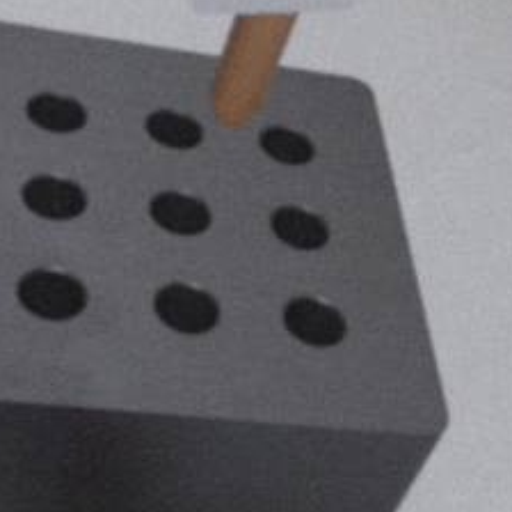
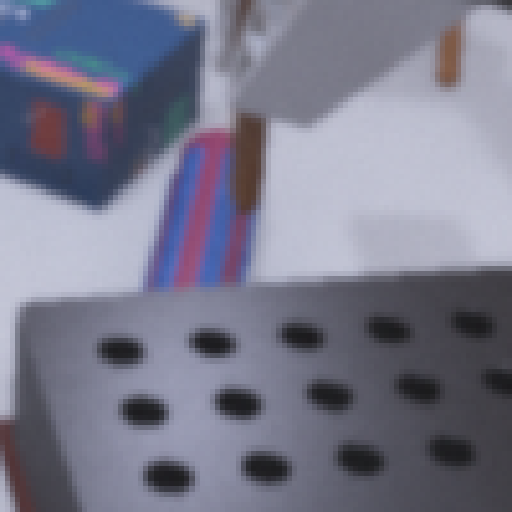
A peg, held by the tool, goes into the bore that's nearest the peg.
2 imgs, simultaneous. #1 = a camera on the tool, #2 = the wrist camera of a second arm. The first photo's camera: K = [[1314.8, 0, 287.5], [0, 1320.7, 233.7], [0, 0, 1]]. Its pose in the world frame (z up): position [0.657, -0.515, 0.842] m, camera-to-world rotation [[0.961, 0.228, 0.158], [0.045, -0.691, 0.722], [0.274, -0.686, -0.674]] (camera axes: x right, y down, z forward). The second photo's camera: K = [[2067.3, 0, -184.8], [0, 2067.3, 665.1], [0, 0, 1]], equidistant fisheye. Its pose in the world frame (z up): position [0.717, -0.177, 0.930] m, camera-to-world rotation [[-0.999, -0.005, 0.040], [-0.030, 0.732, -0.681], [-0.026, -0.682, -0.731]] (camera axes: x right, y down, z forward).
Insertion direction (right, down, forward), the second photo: [0.03, 0.68, 0.73]
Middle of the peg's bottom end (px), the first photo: [227, 117]
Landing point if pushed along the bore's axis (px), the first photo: [169, 294]
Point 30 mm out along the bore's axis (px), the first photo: [260, 91]
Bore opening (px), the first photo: [187, 307]
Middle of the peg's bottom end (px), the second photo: [244, 211]

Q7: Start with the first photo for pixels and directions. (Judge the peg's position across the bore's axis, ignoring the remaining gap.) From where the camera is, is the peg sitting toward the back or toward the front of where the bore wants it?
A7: back
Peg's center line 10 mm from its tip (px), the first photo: [257, 39]
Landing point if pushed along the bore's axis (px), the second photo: [226, 348]
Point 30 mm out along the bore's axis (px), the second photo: [232, 177]
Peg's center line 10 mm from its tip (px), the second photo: [248, 149]
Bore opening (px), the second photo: [212, 343]

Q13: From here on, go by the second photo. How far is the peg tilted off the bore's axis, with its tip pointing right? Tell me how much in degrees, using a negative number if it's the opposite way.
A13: 3

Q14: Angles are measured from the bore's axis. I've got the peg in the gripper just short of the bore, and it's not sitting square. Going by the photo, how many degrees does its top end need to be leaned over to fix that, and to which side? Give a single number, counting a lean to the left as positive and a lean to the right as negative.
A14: -3°
